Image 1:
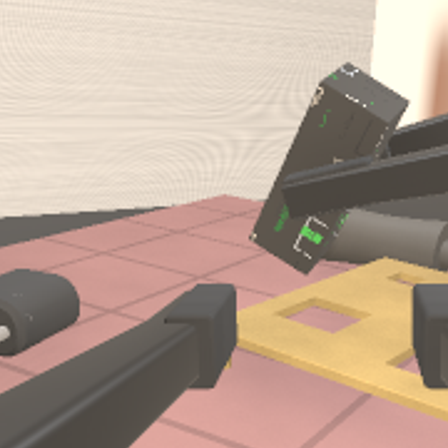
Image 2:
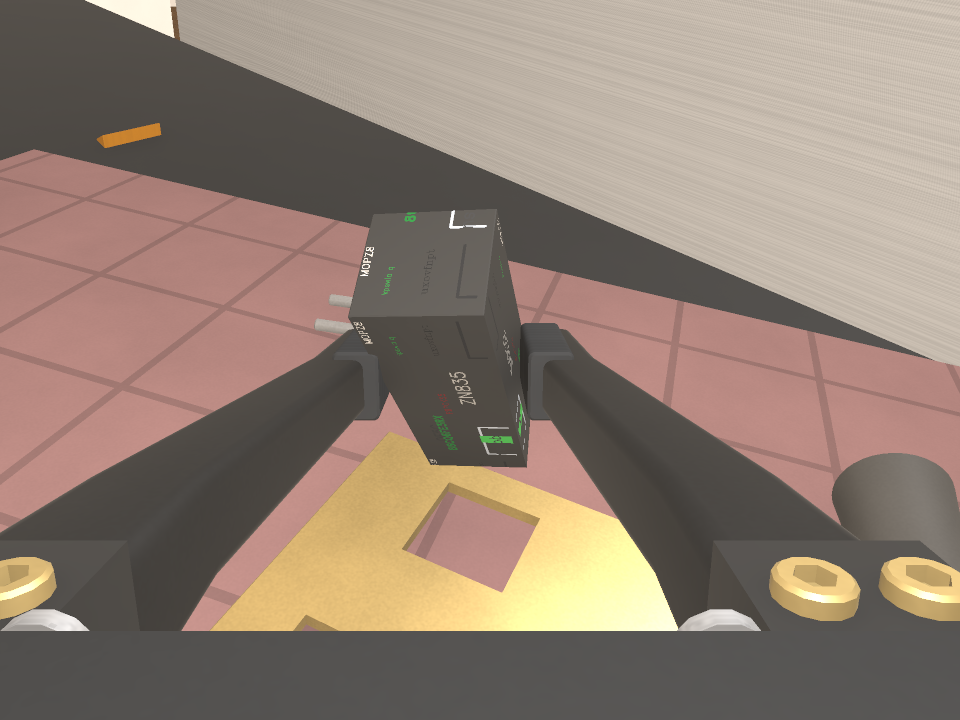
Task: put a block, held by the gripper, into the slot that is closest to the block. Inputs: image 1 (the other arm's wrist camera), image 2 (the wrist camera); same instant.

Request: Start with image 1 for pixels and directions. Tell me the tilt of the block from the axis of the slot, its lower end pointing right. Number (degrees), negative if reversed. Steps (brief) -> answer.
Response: Lower end at (290, 243)
50 mm back along its center line: (350, 124)
If it were straight, that would be at (299, 95)
The difference has a component of 52.9 px right
At about 3.14 px/mm, that's 52.9 / 3.14 = 16.8 mm
Its back end leans asin(16.8 / 50) = 20° that way, so its lower end points left
Final answer: -20
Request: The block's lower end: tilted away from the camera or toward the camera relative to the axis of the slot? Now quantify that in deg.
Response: 21 degrees away
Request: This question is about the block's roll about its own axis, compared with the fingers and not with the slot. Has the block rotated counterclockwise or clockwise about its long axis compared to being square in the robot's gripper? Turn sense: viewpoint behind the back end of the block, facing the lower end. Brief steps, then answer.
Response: Across its lower end, its midline runs from (262, 225) to (318, 261)
Square in the fingers, that would run from (261, 227) to (320, 259)
So it's rolled about 6° clockwise
Final answer: Clockwise
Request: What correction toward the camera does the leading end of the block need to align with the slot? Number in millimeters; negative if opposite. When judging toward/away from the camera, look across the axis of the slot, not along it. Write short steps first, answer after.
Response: Image 1: lower end at (290, 243), slot at (323, 314)
Image 2: lower end at (483, 422), slot at (473, 533)
Let g be the gap along the axis, d the offset away from image 1's camera, and s the offset to the right in image 1
s ≈ -13.2 mm
In image 1 it looks 23.8 mm out along the axis: 0.94 g + 0.34 d + 0.01 s = 23.8
In image 2 it looks -1.8 mm across the axis (right is positive): 0.95 d + 0.3 s = -1.8
Solving: g = 24.6 mm, d = 2.3 mm
Final answer: +2.3
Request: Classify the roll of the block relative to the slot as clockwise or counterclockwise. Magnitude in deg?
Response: 17 degrees counterclockwise
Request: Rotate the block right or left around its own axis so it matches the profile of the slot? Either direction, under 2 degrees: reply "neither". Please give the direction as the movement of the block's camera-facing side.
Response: Left
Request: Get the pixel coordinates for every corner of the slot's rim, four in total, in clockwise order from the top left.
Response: (271, 313), (314, 296), (373, 314), (332, 333)
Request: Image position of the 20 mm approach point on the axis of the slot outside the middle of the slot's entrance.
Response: (327, 260)
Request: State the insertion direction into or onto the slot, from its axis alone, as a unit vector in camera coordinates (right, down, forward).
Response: [-0.08, 0.93, 0.35]
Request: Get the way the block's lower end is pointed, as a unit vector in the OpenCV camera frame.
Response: [-0.42, 0.68, 0.61]
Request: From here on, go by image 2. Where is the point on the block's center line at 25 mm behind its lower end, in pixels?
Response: (464, 370)
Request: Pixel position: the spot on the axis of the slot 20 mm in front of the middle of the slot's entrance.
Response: (482, 474)
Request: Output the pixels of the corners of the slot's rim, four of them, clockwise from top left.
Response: (449, 482), (540, 518), (502, 592), (401, 549)
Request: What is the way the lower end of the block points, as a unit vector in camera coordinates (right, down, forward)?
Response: [0.17, 0.53, 0.83]
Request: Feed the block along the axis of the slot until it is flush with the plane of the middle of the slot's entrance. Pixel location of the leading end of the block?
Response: (472, 494)
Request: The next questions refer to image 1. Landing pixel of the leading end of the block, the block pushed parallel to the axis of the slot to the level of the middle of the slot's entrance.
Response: (287, 309)
